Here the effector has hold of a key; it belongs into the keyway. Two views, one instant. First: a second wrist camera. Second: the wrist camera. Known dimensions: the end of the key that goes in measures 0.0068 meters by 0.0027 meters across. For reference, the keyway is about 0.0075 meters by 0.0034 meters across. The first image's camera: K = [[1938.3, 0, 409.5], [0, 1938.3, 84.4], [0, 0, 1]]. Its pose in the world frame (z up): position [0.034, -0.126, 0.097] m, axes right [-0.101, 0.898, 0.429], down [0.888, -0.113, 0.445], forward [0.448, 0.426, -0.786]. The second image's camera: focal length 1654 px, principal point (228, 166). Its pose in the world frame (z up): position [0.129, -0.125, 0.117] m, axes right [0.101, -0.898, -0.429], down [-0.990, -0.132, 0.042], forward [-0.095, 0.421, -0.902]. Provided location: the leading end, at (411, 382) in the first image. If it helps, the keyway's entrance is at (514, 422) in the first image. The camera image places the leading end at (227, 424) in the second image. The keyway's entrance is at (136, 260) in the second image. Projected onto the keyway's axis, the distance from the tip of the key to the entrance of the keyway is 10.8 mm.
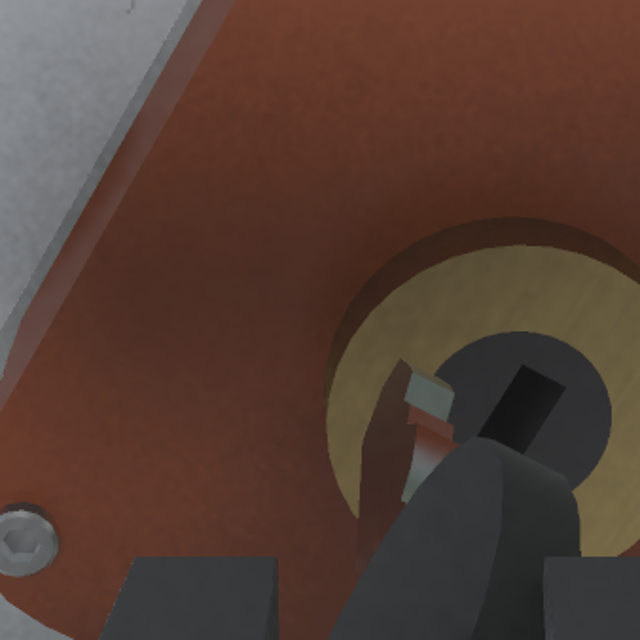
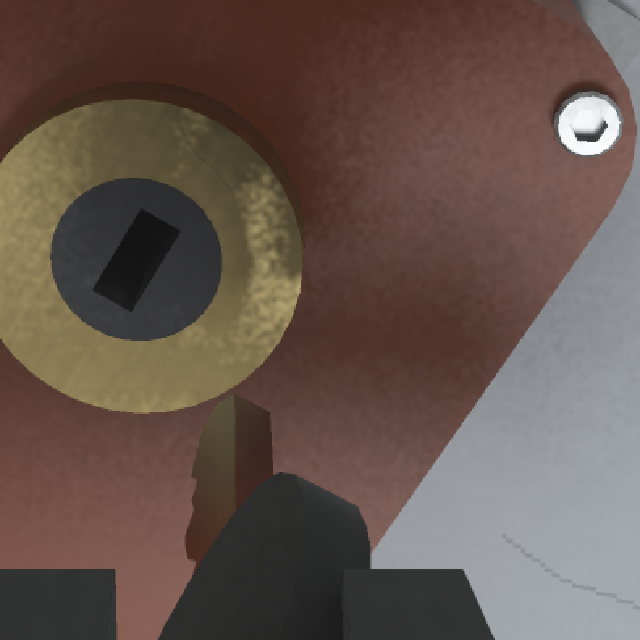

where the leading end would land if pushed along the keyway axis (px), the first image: (400, 312)
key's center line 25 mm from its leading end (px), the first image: (411, 611)
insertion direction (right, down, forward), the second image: [0.07, -0.28, 0.96]

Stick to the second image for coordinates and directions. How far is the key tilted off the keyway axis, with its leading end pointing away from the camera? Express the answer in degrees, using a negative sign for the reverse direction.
+1
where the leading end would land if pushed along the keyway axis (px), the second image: (237, 362)
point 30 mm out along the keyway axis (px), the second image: (72, 439)
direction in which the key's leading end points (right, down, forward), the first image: [0.00, -0.28, 0.96]
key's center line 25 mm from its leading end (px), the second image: (227, 621)
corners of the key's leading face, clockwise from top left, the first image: (399, 358), (440, 378), (423, 406), (383, 386)

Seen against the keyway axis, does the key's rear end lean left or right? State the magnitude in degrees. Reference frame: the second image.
right, 4°

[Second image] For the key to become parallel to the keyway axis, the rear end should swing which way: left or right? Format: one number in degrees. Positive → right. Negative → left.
-4

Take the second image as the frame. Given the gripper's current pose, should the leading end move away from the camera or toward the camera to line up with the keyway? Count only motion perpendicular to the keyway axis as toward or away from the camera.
toward

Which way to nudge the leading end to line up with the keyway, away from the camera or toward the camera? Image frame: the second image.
toward
